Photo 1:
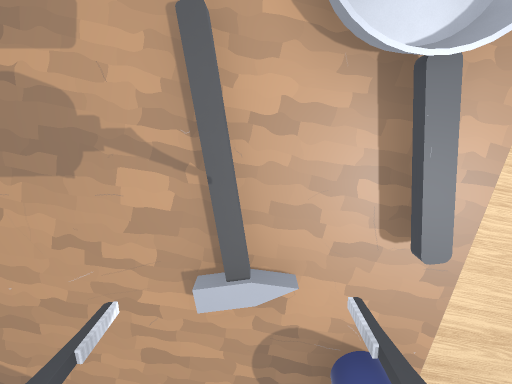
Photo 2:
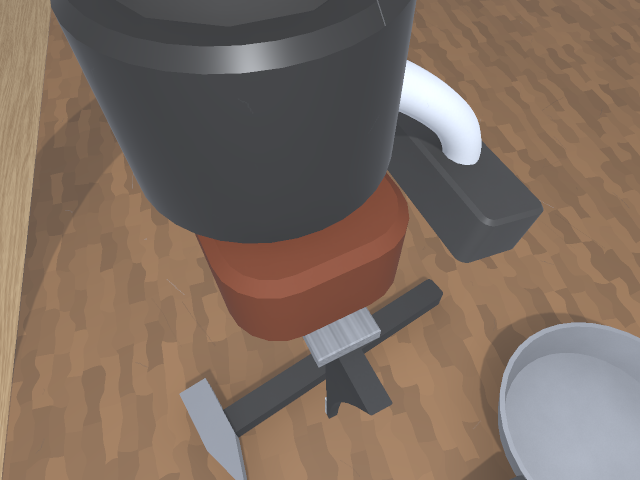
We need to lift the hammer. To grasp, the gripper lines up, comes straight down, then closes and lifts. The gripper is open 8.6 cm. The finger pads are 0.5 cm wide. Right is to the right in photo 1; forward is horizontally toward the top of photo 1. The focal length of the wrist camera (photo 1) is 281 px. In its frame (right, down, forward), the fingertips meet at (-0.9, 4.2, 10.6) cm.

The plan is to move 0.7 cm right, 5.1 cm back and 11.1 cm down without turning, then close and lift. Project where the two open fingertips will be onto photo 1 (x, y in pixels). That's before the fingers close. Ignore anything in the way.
(199, 273) and (306, 271)

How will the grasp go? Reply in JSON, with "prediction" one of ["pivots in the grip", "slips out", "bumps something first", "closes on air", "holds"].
{"prediction": "holds"}

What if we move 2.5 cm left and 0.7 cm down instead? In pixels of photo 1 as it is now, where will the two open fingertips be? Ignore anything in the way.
(64, 295) and (279, 291)

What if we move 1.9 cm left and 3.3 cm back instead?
(80, 376) and (293, 372)

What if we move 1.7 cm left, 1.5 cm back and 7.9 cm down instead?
(151, 250) and (281, 247)

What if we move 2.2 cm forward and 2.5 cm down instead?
(139, 228) and (333, 224)

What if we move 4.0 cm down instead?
(155, 257) and (322, 253)

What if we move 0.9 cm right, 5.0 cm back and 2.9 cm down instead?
(173, 354) and (338, 351)

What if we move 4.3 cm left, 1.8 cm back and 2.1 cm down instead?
(52, 311) and (237, 307)

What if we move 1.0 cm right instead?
(145, 306) and (374, 301)
